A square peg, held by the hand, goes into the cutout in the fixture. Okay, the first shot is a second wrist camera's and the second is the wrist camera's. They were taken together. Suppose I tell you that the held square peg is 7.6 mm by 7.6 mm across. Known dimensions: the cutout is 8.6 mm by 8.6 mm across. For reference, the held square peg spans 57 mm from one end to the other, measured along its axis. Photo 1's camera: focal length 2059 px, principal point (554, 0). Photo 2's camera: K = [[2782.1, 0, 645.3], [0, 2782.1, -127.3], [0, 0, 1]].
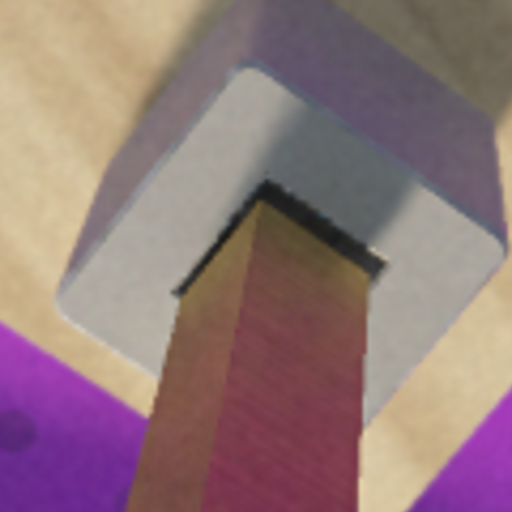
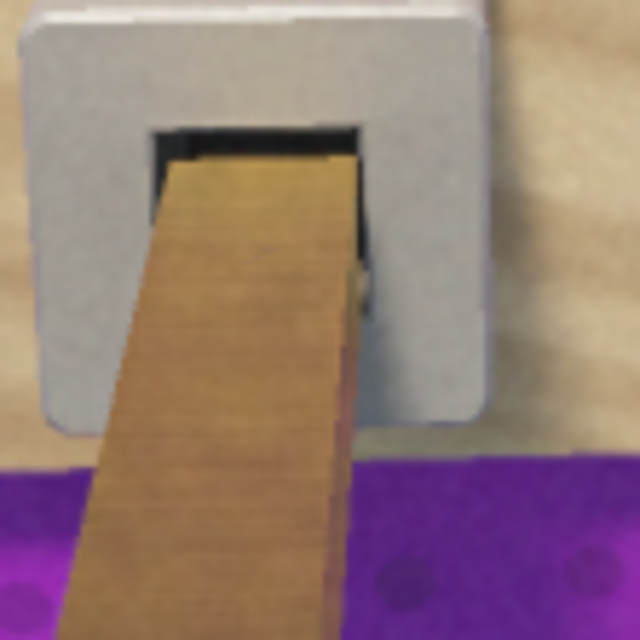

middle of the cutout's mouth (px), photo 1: (282, 278)
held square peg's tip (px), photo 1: (275, 287)
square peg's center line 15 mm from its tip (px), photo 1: (255, 413)
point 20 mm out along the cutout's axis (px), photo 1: (256, 450)
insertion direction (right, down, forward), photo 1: [-0.07, -0.28, 0.96]
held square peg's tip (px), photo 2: (266, 243)
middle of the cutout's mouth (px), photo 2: (260, 227)
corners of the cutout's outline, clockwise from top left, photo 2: (153, 134), (360, 130), (365, 318), (162, 323)
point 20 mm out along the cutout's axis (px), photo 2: (224, 456)
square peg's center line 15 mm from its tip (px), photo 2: (242, 412)
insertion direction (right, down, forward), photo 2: [-0.07, -0.28, 0.96]
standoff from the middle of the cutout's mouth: 1.7 mm
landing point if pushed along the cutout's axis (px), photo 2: (269, 227)
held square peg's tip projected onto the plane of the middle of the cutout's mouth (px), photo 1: (277, 275)
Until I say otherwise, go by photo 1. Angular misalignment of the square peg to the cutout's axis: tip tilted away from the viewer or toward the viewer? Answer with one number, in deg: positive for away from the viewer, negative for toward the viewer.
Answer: 0
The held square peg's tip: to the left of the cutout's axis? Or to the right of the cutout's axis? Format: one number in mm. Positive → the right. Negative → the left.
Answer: -0.3
